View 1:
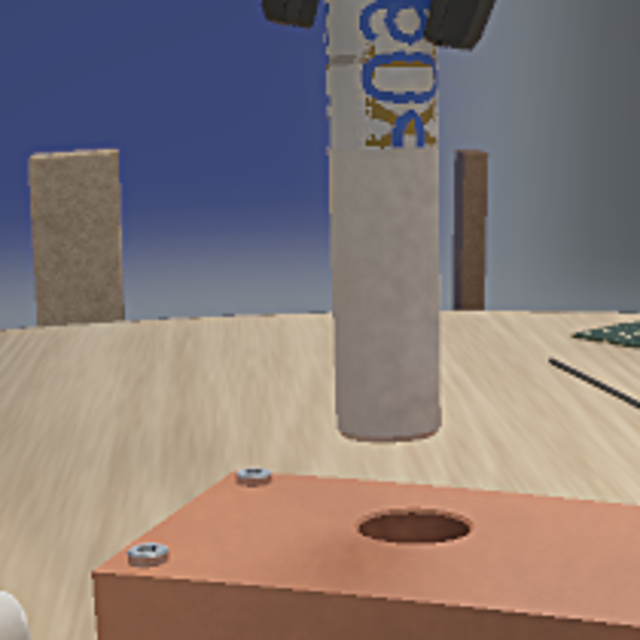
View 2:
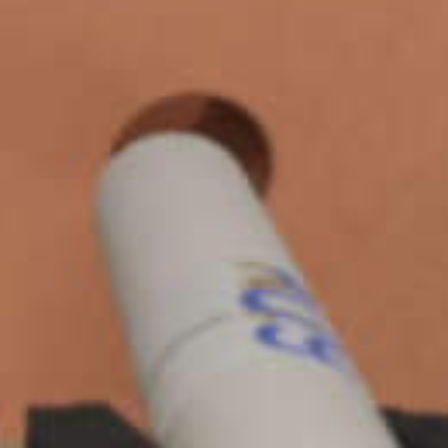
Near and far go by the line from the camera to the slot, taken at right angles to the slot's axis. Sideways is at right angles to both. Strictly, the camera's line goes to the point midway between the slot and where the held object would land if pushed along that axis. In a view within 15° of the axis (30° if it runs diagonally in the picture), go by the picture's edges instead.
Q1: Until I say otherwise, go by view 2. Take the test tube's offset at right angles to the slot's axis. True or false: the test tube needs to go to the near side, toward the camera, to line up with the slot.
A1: False

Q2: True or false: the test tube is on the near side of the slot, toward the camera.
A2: True

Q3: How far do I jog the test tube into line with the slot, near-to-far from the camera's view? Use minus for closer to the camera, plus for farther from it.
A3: +2.5 mm

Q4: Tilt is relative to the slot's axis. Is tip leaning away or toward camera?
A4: away

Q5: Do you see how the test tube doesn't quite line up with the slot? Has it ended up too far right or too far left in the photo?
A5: It's ended up too far left.

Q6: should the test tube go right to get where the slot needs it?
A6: yes

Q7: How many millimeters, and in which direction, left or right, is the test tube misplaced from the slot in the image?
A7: 3.2 mm, left
